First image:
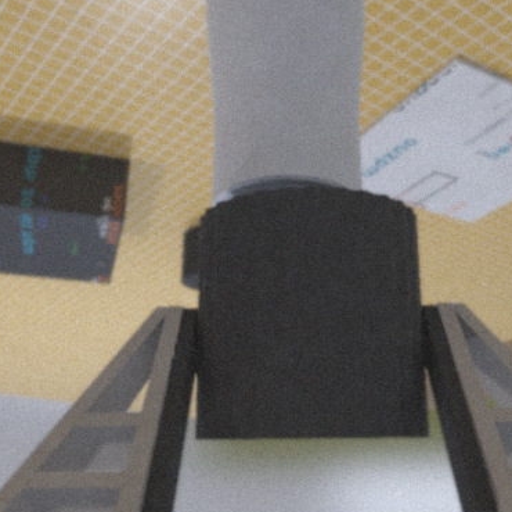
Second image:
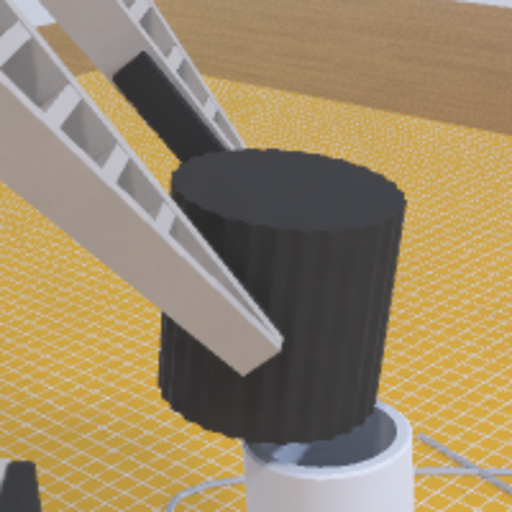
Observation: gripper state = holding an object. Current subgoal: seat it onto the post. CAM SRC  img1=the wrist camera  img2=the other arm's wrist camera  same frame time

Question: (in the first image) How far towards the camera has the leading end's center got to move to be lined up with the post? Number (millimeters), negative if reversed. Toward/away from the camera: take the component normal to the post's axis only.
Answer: -8.7
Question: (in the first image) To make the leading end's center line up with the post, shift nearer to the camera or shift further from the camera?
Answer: further
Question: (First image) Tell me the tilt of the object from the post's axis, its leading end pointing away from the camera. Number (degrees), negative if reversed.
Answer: -9
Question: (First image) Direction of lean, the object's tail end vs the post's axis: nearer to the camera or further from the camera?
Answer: further
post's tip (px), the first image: [287, 214]
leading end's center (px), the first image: [307, 222]
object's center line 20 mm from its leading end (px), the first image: [310, 355]
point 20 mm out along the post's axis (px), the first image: [288, 330]
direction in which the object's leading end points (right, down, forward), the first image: [-0.01, -0.97, 0.25]
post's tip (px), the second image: [326, 431]
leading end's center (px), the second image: [267, 387]
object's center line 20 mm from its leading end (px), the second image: [280, 264]
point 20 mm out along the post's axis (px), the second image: [321, 308]
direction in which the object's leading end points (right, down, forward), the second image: [-0.10, 0.89, 0.45]
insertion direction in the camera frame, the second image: [0.05, 0.89, 0.45]
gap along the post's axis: 5.7 mm
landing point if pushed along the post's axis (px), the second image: [269, 421]
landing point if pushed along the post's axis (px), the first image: [306, 189]
